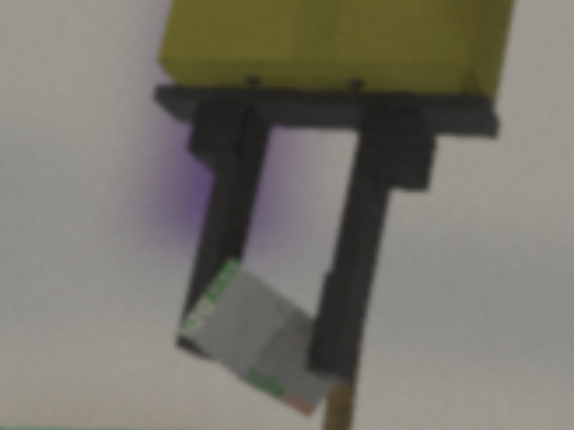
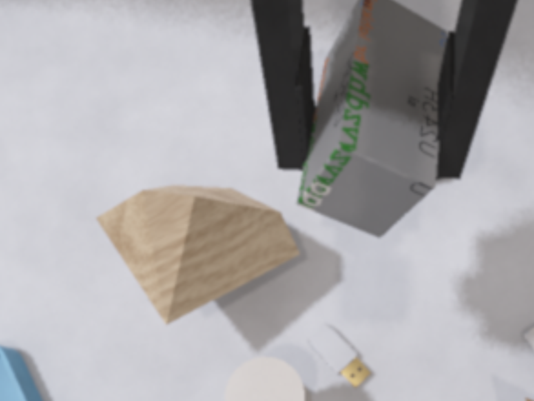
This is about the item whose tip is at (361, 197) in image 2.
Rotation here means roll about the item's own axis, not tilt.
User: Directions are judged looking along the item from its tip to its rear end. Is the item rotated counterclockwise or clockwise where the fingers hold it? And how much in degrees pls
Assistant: 26° clockwise
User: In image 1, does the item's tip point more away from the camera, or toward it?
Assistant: toward
